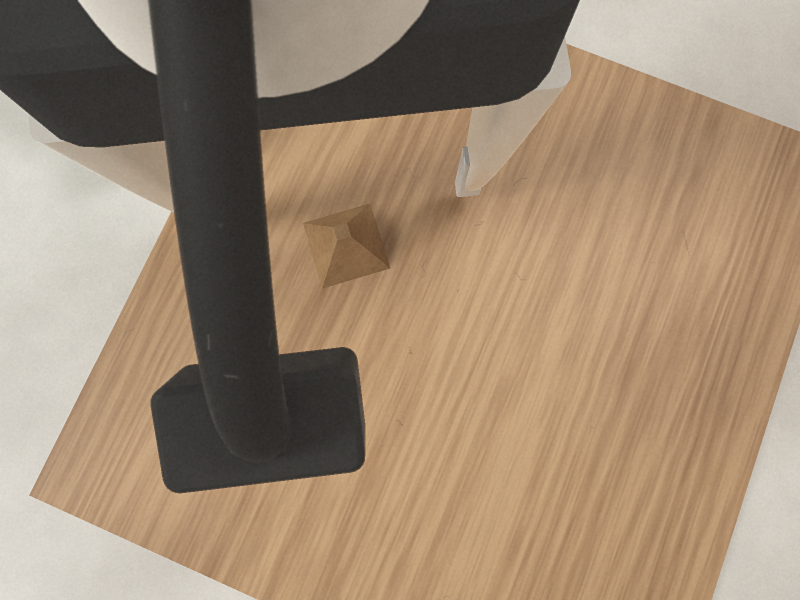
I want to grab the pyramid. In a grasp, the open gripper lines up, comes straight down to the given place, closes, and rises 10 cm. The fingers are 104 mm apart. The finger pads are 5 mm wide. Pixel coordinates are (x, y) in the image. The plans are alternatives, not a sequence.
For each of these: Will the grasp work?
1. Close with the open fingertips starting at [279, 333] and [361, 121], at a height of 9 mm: No.
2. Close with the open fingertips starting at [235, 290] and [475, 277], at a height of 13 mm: No.
